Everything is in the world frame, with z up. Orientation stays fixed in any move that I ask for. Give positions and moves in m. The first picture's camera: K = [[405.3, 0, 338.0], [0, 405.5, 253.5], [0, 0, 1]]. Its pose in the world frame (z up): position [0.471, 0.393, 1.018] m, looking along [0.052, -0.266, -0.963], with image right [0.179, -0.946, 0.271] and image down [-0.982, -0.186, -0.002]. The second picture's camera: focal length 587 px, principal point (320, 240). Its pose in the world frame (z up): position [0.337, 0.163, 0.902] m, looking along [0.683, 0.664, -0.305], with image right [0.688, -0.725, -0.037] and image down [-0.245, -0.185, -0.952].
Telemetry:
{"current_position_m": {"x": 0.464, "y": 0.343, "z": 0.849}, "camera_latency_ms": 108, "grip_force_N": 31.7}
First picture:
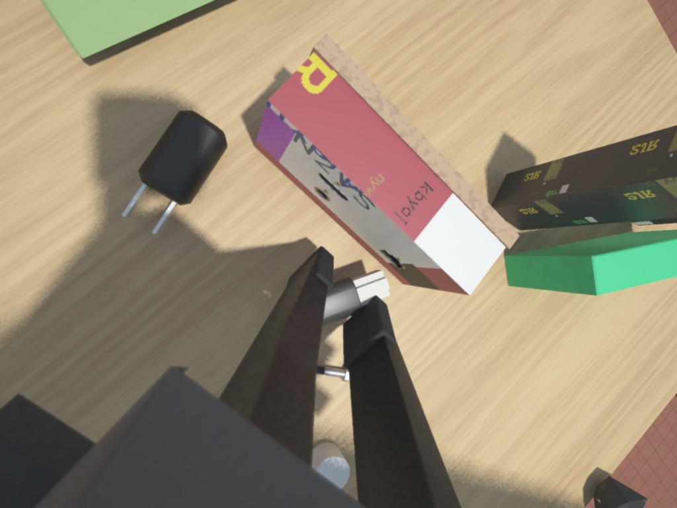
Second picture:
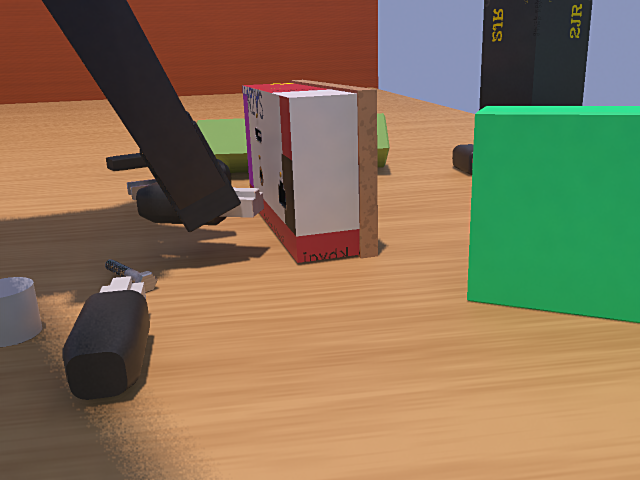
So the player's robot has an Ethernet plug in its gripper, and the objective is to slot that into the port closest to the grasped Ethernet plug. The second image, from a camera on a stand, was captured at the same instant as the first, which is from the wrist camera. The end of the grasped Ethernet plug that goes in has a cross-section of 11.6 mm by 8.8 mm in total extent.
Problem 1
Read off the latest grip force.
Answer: 31.7 N
